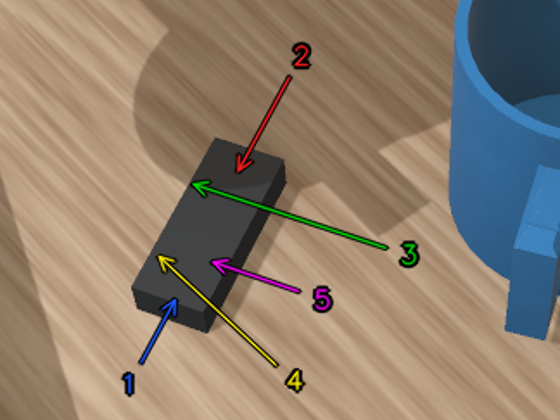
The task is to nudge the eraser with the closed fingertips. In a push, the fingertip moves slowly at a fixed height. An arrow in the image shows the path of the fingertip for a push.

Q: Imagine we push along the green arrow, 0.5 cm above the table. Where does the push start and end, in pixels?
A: From (386, 248) to (193, 184)

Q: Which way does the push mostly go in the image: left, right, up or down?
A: left

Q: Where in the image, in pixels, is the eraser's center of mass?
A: (211, 233)

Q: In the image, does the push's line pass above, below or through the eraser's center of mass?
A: Above it

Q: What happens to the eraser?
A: It slides, and turns counterclockwise by about 50° (seen from above).
